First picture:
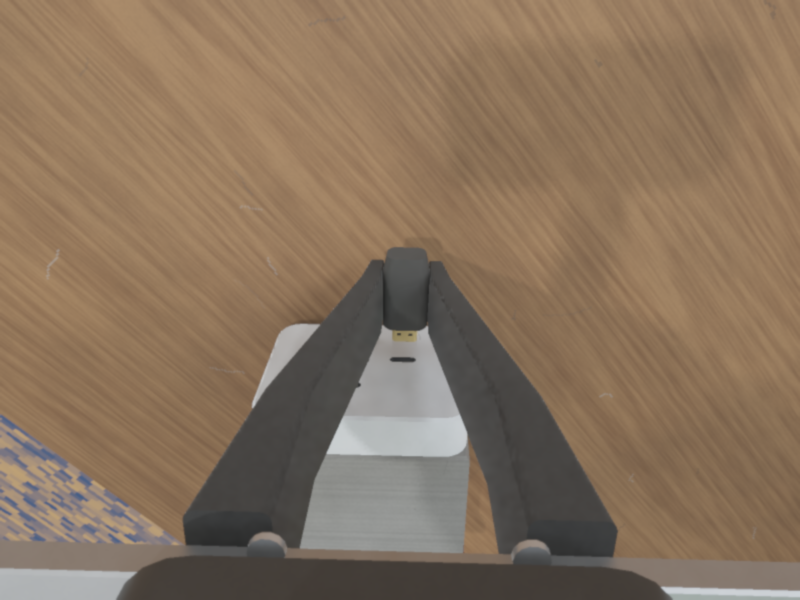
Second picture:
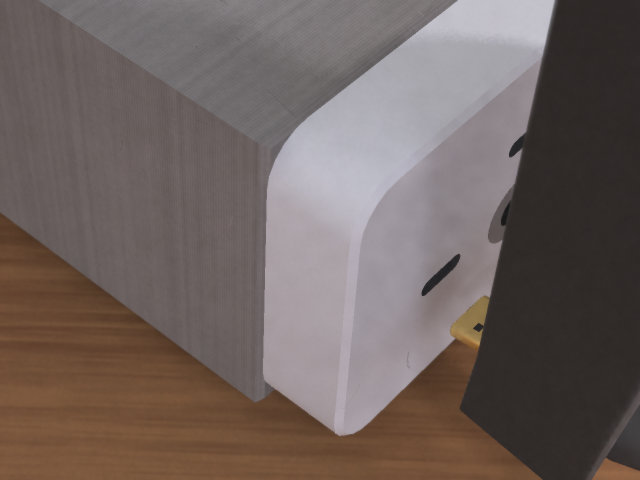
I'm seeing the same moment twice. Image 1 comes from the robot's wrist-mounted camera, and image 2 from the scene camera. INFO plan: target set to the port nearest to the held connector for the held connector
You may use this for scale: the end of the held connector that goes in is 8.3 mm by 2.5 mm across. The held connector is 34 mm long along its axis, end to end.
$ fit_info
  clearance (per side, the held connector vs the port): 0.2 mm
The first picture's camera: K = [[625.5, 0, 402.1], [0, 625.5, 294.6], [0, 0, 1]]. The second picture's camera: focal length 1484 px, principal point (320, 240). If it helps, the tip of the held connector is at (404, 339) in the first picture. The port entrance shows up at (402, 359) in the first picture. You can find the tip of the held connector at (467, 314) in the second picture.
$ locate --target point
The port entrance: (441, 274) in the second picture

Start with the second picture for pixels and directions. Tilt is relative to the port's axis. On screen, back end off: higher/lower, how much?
Higher, 3°
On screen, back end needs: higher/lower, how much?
Lower, 3°
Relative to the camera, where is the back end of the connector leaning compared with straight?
Toward the camera
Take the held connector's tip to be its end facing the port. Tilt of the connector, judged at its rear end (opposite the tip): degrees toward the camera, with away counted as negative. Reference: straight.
7°
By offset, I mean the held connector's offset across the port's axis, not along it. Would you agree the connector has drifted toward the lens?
No
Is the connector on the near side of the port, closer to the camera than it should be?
No
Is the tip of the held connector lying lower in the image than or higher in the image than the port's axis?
lower
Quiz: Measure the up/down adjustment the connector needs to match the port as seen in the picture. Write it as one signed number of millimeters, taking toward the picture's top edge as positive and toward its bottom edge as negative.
+2.6 mm
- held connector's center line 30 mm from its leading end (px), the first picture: (406, 264)
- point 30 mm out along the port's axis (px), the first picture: (403, 279)
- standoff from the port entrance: 5.4 mm
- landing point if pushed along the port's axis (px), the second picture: (436, 294)
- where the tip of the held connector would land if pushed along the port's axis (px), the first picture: (404, 353)
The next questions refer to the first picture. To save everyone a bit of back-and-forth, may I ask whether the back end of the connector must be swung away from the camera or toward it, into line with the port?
Away
